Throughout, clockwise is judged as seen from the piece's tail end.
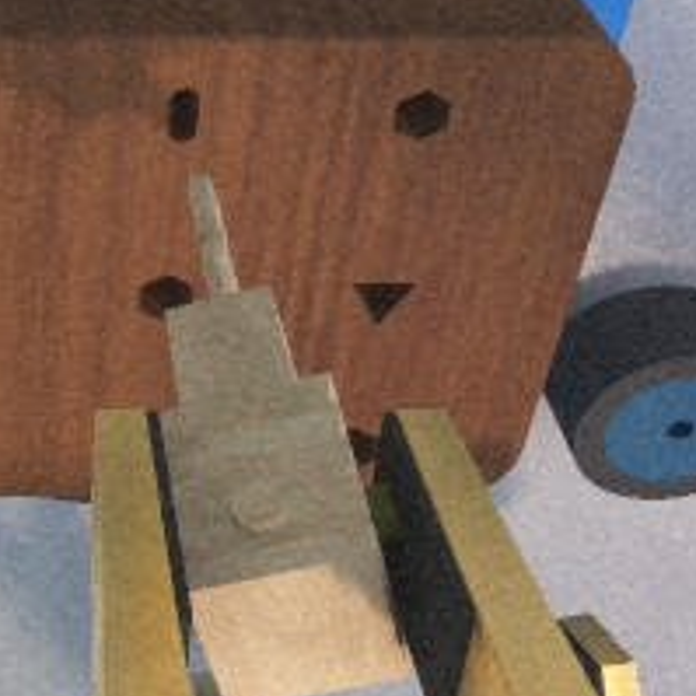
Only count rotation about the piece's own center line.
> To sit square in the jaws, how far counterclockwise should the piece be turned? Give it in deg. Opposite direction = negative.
-19
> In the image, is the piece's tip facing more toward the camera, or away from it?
Away
